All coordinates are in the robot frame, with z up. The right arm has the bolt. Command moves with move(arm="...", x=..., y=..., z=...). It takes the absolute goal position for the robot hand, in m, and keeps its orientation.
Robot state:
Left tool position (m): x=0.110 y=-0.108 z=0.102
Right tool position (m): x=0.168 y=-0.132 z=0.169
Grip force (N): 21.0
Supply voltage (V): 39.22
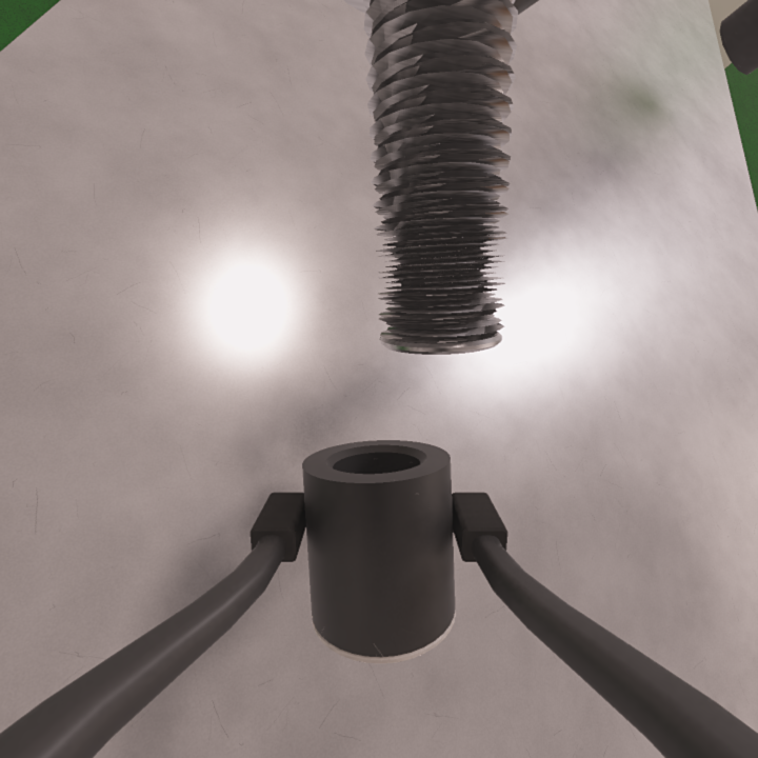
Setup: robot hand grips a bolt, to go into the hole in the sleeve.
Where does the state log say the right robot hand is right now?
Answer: x=0.168 y=-0.132 z=0.169
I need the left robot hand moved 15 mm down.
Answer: move(arm="left", x=0.110, y=-0.108, z=0.087)
